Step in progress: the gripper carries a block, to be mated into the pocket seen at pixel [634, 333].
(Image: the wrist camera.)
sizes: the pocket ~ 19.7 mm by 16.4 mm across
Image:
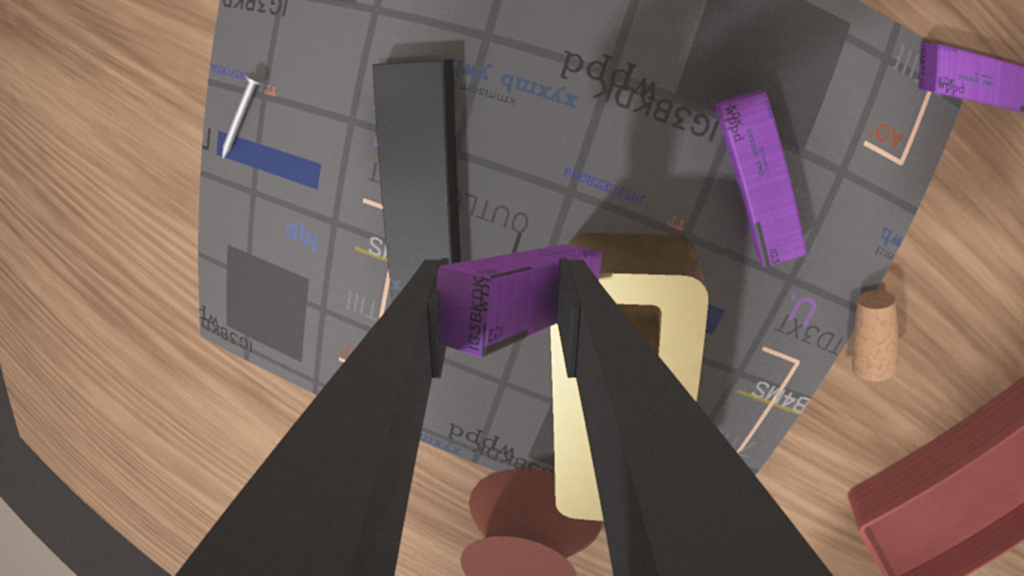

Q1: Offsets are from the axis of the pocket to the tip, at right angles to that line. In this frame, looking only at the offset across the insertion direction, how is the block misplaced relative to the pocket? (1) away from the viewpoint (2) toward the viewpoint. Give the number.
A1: 2
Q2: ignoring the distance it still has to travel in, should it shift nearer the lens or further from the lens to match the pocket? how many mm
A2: further from the lens, 18.5 mm
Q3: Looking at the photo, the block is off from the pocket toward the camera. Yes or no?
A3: Yes
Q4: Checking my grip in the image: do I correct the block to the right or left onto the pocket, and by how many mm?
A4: Right, 19.0 mm
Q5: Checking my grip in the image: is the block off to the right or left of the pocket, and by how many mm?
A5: Left, 19.0 mm
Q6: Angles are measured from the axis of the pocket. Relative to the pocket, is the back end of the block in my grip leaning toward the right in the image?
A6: No
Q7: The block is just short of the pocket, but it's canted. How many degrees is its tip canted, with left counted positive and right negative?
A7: -19°
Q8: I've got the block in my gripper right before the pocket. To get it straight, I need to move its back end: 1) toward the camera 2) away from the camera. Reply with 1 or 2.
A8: 2
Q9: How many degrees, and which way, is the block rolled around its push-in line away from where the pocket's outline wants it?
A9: 4° clockwise.
